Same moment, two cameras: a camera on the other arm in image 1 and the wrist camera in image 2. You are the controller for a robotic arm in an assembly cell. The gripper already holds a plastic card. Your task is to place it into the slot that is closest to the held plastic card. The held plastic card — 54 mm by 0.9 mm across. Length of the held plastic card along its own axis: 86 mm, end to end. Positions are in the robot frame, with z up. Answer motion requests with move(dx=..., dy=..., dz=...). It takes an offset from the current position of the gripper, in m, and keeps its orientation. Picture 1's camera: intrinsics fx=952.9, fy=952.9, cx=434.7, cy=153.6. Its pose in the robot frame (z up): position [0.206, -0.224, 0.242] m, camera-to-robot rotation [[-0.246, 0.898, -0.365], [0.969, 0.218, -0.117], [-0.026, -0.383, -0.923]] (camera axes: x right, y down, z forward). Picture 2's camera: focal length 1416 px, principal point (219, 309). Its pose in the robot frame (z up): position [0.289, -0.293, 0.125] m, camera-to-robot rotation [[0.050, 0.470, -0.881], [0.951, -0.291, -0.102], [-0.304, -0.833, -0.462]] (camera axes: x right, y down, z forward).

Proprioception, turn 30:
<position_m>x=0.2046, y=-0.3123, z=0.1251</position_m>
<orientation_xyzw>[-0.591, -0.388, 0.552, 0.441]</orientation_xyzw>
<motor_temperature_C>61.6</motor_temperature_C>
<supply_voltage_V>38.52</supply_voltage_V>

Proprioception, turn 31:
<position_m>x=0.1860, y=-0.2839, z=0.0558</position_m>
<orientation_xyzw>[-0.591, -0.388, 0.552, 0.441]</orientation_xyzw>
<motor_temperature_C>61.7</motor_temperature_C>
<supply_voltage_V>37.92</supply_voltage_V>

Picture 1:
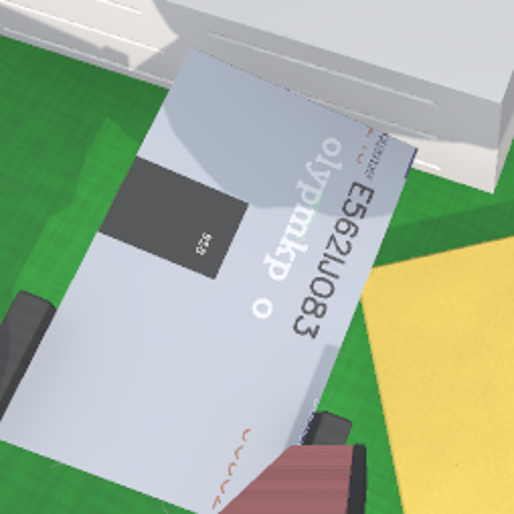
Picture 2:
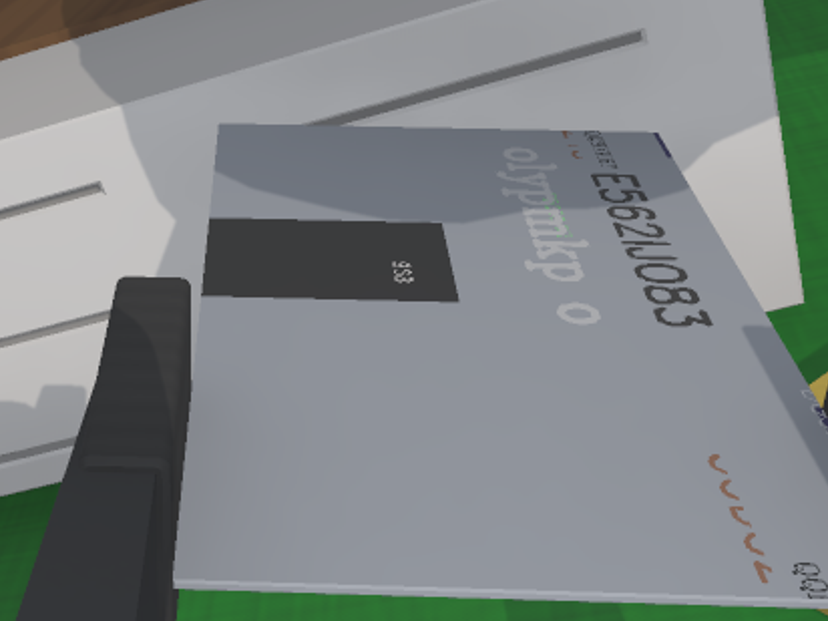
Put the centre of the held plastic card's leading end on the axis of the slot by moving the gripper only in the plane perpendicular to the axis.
move(dx=0.0000, dy=0.0000, dz=0.0015)
